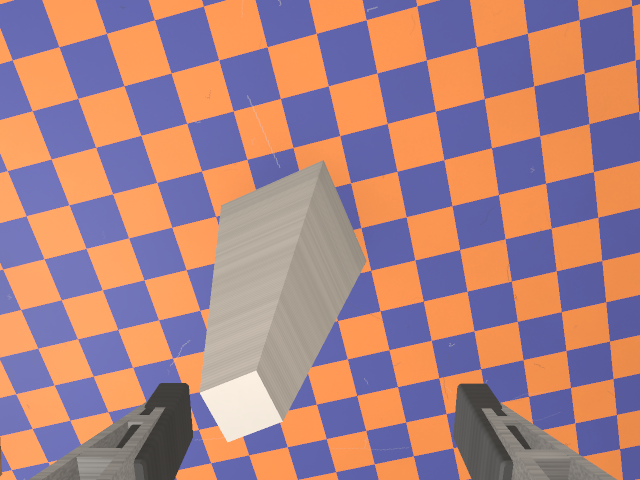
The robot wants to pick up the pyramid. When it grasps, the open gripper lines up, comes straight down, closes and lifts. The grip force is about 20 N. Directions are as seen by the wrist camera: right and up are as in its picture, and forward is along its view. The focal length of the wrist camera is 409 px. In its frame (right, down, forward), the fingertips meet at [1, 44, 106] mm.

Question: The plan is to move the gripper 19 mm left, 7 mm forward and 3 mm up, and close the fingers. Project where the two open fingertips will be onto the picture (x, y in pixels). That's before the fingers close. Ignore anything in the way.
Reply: [128, 391] and [375, 392]

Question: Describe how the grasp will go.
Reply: The fingers miss it, and close on air.
